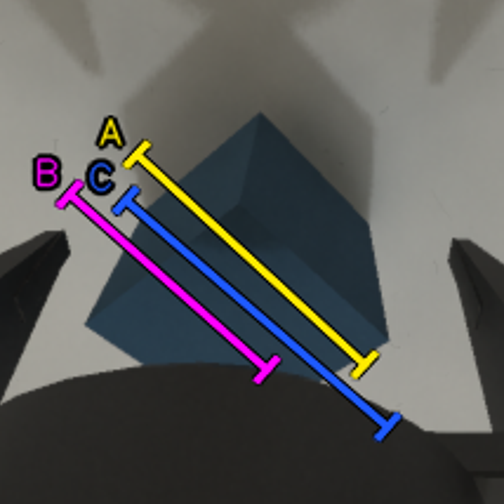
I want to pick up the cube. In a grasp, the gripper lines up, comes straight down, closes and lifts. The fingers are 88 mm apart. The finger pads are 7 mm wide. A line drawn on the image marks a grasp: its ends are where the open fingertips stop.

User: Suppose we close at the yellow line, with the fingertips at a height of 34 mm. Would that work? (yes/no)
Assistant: yes
